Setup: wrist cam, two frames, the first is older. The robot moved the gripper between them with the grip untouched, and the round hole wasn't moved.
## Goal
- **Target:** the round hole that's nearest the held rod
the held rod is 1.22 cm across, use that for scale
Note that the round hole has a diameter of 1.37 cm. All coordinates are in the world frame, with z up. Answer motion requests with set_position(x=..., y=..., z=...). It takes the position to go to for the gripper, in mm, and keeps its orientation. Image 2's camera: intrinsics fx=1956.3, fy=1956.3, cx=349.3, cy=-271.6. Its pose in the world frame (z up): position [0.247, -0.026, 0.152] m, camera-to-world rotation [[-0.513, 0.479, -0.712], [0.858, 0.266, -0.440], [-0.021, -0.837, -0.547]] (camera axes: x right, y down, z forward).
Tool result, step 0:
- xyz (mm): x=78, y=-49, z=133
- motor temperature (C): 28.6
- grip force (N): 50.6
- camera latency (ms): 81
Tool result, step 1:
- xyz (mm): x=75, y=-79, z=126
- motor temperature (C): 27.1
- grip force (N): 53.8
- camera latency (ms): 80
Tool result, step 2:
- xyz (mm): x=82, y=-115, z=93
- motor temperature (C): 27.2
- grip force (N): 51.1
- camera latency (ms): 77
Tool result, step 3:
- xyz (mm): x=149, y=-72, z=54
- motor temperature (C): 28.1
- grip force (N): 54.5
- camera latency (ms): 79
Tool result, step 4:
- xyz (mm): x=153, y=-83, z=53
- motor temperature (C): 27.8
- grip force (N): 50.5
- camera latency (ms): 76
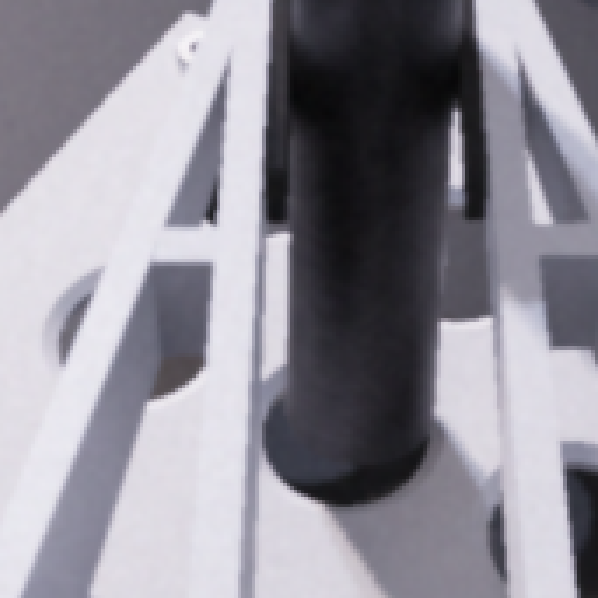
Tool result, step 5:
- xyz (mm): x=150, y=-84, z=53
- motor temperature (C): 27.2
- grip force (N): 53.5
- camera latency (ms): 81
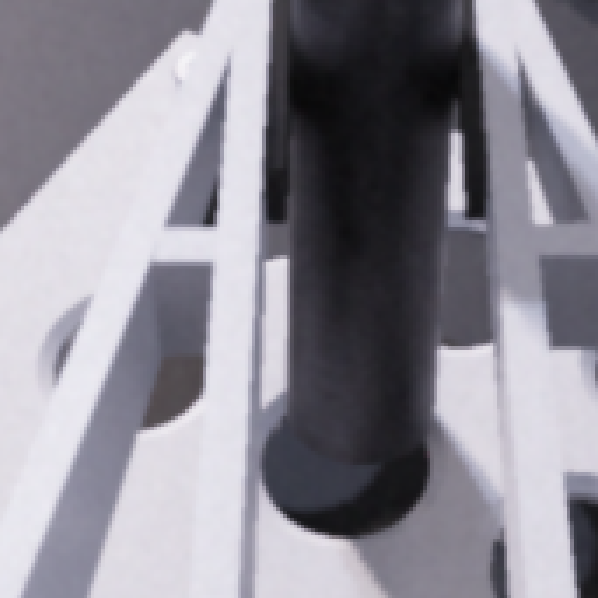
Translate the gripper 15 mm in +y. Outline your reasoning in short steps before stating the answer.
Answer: Now at x=150, y=-84, z=53
Move by x=0, y=15, z=0
x: 150 + 0 = 150
y: -84 + 15 = -69
z: 53 + 0 = 53
Answer: set_position(x=150, y=-69, z=53)

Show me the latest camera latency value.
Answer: 81 ms
